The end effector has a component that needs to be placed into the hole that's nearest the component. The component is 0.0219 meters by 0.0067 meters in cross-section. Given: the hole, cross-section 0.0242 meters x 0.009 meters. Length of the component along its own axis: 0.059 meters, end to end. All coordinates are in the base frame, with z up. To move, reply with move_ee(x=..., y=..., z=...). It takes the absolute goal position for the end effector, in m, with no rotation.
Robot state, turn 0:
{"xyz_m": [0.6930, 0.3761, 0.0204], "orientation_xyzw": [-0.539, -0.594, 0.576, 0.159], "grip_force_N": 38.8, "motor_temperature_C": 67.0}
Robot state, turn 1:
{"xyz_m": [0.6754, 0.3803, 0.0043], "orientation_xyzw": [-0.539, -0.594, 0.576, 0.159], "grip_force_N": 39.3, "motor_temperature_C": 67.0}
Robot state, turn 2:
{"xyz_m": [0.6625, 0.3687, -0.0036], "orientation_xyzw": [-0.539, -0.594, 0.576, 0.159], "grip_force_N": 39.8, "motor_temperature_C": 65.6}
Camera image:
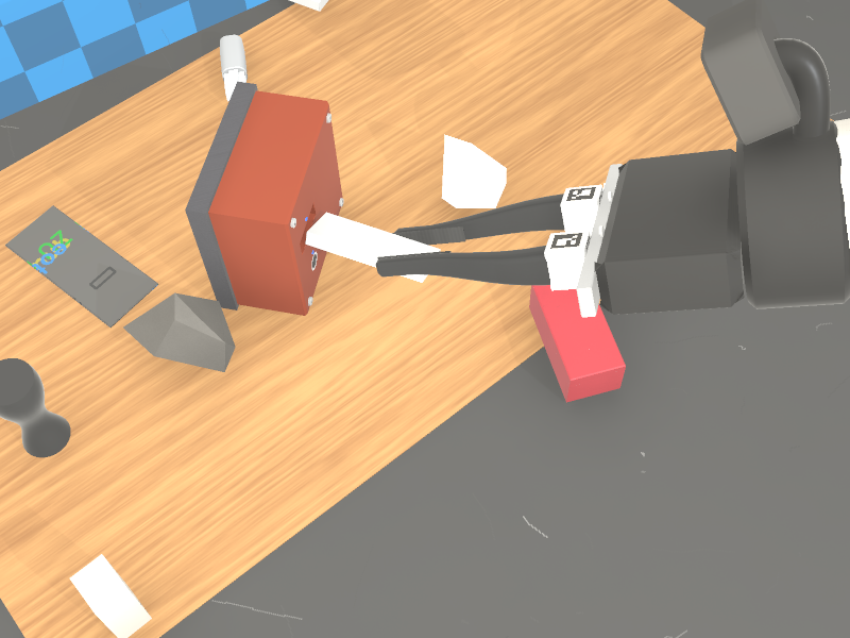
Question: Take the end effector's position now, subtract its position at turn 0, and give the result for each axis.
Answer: [-0.0305, -0.0074, -0.0240]
